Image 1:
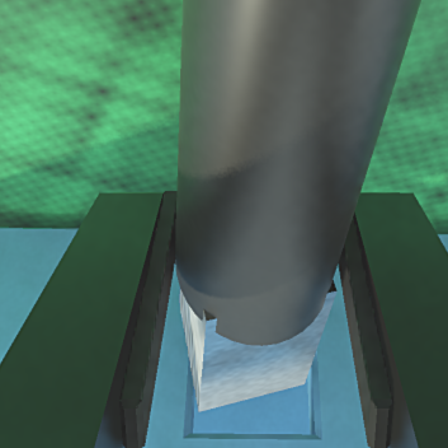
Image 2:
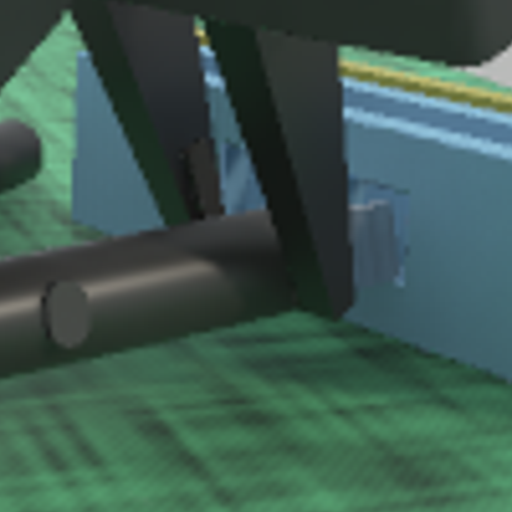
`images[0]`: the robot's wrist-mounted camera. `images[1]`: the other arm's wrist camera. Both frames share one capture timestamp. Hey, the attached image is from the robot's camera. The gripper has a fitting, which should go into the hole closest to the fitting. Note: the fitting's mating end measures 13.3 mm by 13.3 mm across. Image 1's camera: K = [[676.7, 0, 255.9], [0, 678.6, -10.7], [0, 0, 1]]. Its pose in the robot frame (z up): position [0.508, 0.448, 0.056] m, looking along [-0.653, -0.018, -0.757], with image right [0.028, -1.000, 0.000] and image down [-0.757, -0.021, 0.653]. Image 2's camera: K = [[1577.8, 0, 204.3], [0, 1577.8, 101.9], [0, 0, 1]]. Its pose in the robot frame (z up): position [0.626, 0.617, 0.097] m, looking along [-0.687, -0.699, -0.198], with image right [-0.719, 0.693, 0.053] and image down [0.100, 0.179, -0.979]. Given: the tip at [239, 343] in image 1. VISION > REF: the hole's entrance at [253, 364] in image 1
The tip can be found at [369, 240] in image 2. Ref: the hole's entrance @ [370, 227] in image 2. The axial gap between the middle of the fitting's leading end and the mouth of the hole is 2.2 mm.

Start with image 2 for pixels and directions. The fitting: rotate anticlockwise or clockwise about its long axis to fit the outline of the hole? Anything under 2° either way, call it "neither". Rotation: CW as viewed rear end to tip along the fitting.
clockwise
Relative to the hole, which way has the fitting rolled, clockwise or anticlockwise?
anticlockwise
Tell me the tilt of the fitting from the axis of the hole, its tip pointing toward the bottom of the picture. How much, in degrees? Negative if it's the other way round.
1
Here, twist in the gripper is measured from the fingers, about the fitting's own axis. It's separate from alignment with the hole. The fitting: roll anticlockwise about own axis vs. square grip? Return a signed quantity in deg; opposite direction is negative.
15
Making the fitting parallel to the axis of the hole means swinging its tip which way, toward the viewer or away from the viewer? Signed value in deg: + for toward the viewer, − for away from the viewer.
-3
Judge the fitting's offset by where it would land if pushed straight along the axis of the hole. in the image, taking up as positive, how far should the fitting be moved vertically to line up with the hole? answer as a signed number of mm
+2.2 mm
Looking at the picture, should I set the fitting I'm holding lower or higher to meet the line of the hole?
higher
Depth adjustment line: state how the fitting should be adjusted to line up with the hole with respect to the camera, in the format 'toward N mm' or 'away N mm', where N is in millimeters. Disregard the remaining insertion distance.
away 1.0 mm
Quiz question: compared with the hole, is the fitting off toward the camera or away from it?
Toward it
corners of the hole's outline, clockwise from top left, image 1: [198, 304], [308, 305], [315, 432], [189, 431]
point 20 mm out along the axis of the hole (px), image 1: [257, 291]
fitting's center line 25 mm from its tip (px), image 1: [255, 244]
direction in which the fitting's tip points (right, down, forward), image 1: [-0.09, 0.75, 0.65]
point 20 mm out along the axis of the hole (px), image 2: [293, 245]
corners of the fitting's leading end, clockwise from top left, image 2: [340, 205], [391, 204], [400, 276], [348, 276]
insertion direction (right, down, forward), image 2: [0.72, -0.10, 0.69]
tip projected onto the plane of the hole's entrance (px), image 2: [377, 238]
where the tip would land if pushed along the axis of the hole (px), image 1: [238, 350]
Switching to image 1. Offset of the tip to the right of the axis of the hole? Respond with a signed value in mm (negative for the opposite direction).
-1.9
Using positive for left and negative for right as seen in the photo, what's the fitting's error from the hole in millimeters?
+1.9 mm
